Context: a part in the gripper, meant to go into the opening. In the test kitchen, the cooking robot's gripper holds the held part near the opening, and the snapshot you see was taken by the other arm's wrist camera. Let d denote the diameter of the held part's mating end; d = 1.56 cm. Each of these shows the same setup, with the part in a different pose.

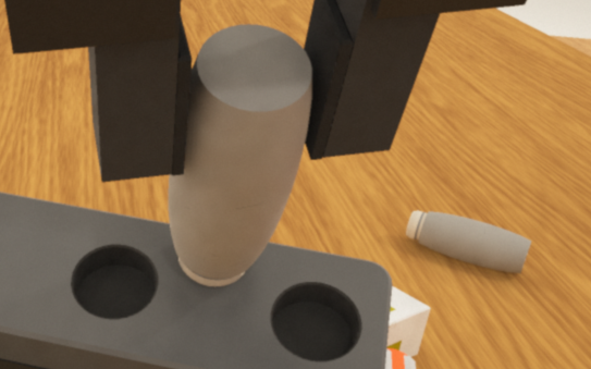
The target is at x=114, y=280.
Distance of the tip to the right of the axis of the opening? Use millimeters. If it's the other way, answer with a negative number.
21.0
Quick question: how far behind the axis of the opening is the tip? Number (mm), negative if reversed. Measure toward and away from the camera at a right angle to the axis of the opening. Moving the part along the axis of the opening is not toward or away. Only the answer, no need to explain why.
5.1

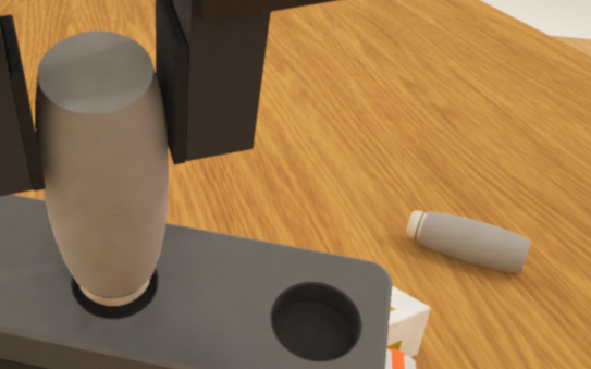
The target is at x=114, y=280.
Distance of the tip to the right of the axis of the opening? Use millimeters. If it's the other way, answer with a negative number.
0.0
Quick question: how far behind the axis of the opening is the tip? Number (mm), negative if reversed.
0.0

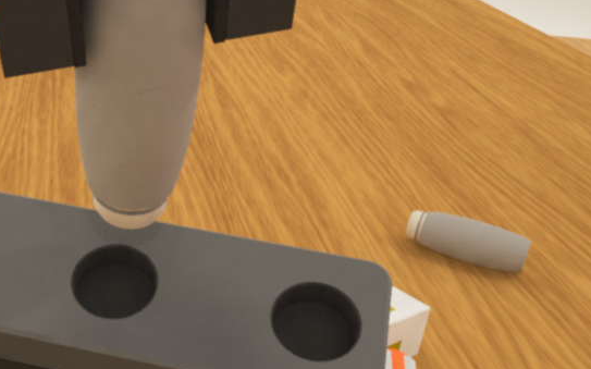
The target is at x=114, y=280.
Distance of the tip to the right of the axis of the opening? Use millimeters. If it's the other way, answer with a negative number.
4.3
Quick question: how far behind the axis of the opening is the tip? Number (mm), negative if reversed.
10.7

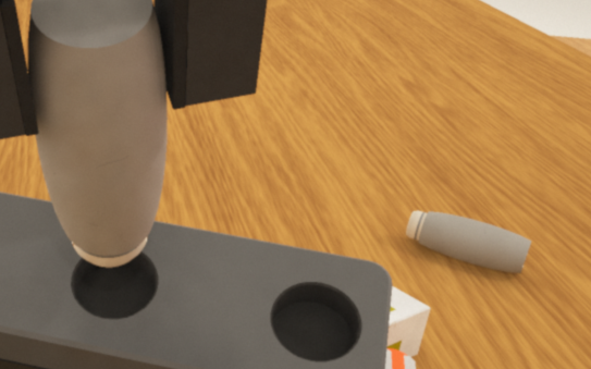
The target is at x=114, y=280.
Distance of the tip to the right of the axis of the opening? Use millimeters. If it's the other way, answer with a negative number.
-0.2
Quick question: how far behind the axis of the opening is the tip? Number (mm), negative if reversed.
3.2

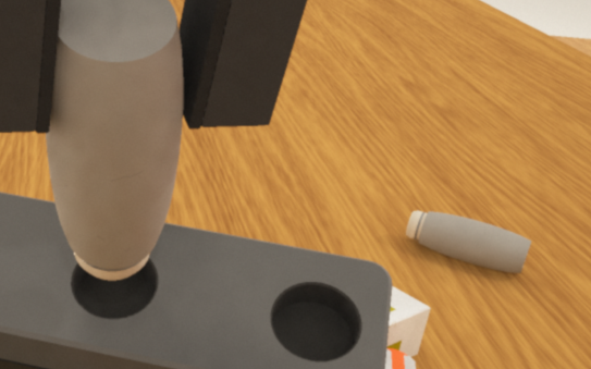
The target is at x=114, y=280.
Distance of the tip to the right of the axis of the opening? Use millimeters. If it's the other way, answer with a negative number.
0.0
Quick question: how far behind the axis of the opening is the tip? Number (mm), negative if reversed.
0.0

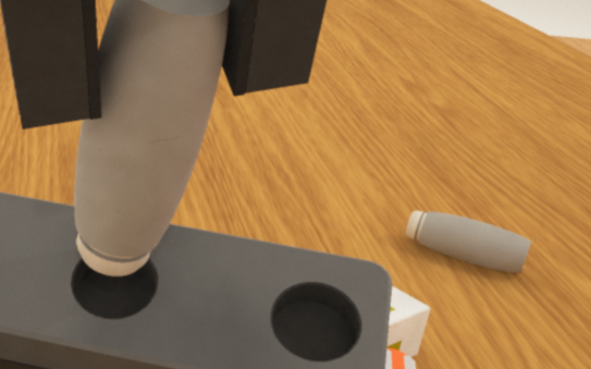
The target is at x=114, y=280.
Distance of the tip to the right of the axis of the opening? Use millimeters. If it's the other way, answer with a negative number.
-0.1
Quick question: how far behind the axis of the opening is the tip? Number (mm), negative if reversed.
3.9

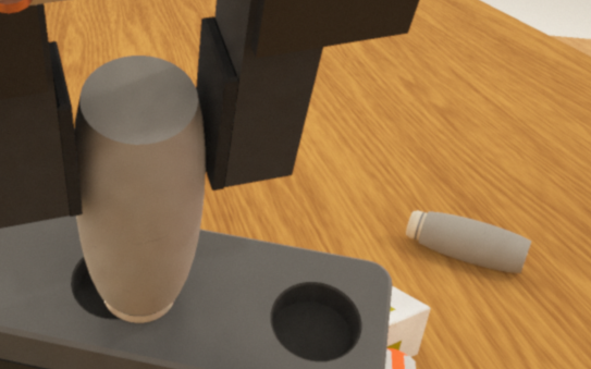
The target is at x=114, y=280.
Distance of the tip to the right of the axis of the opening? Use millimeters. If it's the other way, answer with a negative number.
5.0
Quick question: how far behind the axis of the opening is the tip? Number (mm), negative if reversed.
-4.0

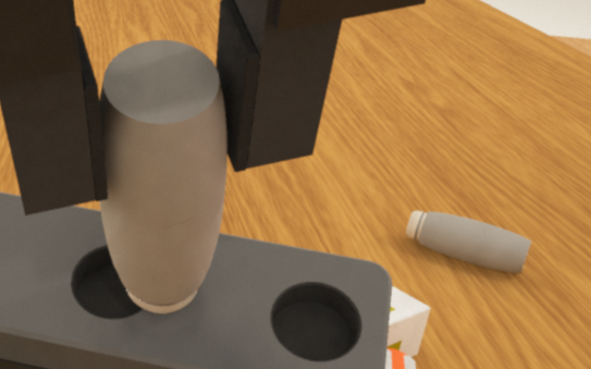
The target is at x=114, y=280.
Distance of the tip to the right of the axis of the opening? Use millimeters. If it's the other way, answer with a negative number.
10.0
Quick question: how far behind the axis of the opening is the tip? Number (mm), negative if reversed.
-1.9
